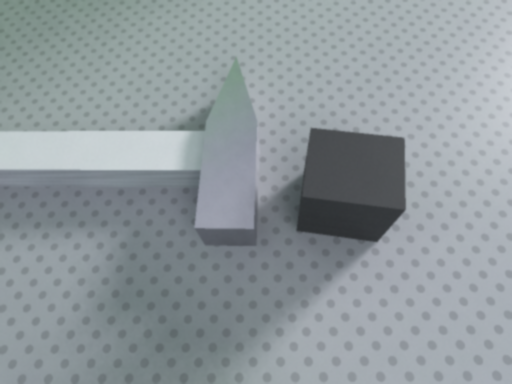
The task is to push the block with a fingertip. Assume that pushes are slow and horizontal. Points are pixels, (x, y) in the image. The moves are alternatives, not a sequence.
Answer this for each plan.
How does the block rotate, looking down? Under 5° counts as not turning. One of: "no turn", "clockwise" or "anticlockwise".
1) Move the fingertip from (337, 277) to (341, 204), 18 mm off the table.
no turn
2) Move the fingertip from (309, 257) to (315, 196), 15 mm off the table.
clockwise
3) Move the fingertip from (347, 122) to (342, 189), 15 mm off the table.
no turn
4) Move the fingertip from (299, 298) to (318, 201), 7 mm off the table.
clockwise
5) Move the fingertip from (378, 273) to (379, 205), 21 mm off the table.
anticlockwise
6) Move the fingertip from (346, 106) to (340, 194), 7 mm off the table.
no turn
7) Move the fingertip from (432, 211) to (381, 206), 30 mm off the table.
clockwise
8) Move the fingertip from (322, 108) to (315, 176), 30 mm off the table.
anticlockwise
